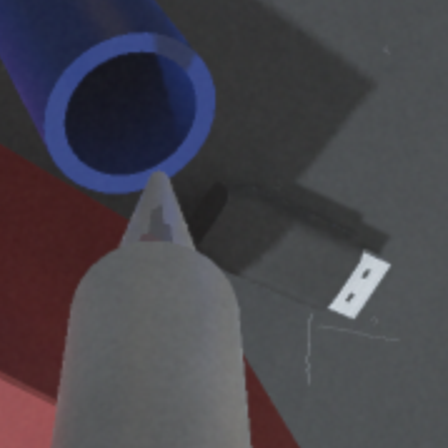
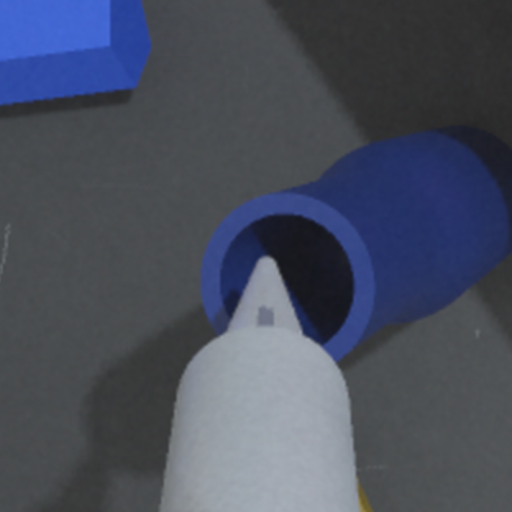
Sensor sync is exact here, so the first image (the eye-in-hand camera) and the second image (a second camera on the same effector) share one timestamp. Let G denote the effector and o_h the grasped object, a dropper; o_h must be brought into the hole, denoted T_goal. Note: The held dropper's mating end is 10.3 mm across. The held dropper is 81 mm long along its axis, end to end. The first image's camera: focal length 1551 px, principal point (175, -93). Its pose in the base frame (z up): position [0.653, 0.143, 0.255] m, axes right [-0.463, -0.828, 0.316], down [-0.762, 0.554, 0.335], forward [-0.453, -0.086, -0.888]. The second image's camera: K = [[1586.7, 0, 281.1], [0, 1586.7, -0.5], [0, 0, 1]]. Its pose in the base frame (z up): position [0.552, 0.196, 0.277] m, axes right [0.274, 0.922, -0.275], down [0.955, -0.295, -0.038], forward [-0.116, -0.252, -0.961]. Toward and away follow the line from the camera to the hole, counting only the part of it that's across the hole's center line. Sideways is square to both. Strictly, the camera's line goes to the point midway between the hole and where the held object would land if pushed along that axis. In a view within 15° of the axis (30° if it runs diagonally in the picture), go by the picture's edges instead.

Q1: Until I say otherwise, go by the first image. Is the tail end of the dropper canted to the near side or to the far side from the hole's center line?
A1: Near side

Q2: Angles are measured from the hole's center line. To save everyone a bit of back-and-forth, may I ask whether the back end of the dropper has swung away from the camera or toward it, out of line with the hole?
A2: Toward

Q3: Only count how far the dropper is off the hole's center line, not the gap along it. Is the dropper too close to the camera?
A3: No.

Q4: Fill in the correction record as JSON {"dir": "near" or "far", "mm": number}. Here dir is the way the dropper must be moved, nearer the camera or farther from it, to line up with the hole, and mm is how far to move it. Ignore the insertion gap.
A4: {"dir": "near", "mm": 2.7}

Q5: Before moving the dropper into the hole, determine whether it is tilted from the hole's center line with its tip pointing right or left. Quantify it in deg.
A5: Right, 11°

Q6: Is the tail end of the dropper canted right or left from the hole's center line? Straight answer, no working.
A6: Left

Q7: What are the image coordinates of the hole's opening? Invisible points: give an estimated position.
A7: (131, 114)

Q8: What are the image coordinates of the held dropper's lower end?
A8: (158, 180)

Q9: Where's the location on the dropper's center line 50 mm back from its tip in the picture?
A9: (151, 429)

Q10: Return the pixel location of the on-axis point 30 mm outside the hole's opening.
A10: (226, 261)

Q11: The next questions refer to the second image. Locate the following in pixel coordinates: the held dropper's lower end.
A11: (266, 266)

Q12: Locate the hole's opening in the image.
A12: (286, 283)

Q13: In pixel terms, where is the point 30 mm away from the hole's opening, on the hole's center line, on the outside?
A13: (194, 328)

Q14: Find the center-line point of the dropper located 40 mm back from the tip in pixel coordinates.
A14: (261, 451)

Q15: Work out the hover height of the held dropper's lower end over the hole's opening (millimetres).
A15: 9.4 mm

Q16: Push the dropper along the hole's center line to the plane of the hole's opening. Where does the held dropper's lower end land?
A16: (291, 256)

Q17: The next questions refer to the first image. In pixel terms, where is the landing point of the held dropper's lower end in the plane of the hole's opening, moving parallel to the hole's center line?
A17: (132, 138)
